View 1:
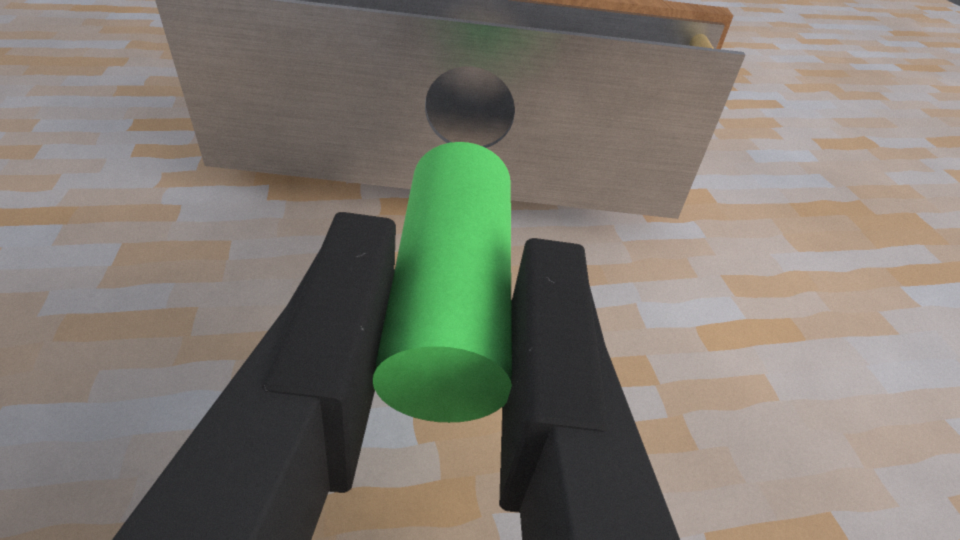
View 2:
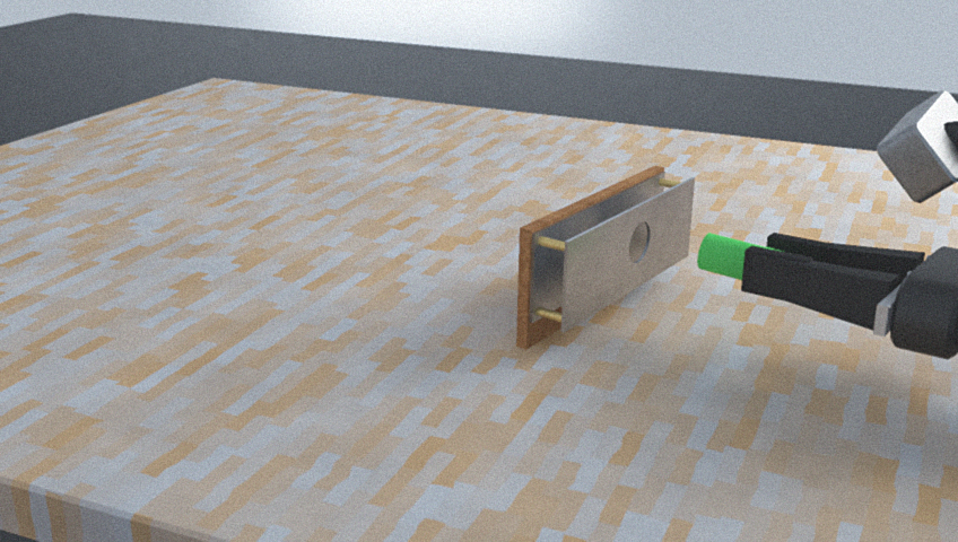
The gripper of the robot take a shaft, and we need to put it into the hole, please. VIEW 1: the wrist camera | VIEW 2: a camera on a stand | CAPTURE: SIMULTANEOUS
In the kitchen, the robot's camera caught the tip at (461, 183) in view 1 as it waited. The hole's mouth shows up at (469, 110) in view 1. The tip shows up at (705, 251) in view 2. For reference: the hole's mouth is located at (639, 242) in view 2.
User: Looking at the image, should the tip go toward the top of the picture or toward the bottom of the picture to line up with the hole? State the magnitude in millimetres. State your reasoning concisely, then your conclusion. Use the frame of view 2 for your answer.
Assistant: Tip at (705, 251), hole at (639, 242)
Gap along the axis ≈ 41.2 mm
Pushed straight in, it lands at (641, 235)
Its miss has a component of 6.8 px toward the top of the picture
Scale that way ≈ 1.69 px/mm
Offset = 6.8 / 1.69 = 4.0 mm
So: down, 4.0 mm
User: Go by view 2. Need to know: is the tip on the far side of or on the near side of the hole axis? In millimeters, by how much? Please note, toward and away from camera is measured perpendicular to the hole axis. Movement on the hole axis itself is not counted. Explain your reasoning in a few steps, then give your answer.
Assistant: View 2: tip at (705, 251), hole at (639, 242)
View 1: tip at (461, 183), hole at (469, 110)
Let g be the gap along the axis, d the offset away from view 2's camera, and s the offset downward in view 2
s ≈ -4.0 mm
In view 2 it looks 37.1 mm out along the axis: 0.9 g + 0.43 d = 37.1
In view 1 it looks 1.2 mm across the axis (right is positive): 0.96 d - 0.28 s = 1.2
Solving: g = 41.2 mm, d = 0.1 mm
So: far side, 0.1 mm
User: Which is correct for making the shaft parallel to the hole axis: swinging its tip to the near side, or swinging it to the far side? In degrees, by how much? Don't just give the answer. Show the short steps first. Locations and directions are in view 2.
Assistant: Tip at (705, 251)
20 mm back along its center line: (738, 259)
If it were straight, that would be at (737, 258)
The difference has a component of 0.7 px to the far side
At about 0.65 px/mm, that's 0.7 / 0.65 = 1.1 mm
Its rear end leans asin(1.1 / 20) = 3° that way, so its tip points to the near side
So: far side, 3 degrees
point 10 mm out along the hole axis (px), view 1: (466, 128)
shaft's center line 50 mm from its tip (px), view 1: (443, 376)
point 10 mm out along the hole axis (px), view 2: (654, 246)
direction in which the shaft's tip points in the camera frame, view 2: [-0.83, -0.25, 0.50]
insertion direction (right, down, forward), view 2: [-0.81, -0.23, 0.55]
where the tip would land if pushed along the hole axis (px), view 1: (476, 98)
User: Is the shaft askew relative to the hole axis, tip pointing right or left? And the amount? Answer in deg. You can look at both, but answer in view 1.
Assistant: left, 3 degrees
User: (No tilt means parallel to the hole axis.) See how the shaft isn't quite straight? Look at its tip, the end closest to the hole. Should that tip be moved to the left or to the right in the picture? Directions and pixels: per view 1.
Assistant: Right
